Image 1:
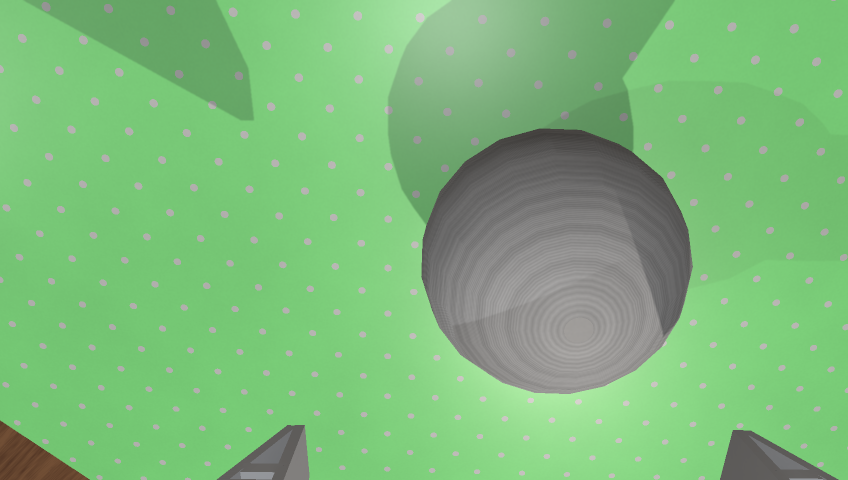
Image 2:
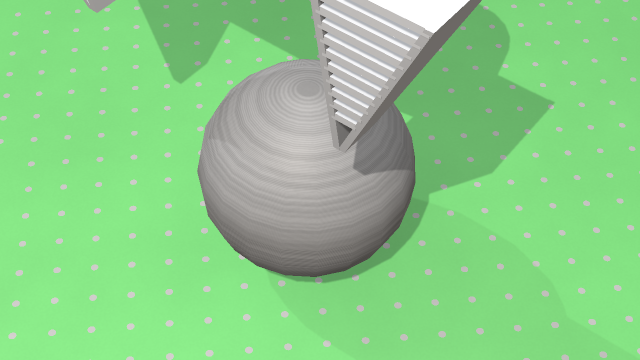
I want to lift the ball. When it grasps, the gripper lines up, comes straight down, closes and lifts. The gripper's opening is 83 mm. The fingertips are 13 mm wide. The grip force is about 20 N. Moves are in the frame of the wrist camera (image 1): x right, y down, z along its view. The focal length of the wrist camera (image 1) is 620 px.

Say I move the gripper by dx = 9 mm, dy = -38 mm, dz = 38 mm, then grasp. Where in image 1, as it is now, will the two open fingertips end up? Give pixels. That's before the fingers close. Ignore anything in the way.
[370, 255] and [691, 257]

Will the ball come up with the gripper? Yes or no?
Yes
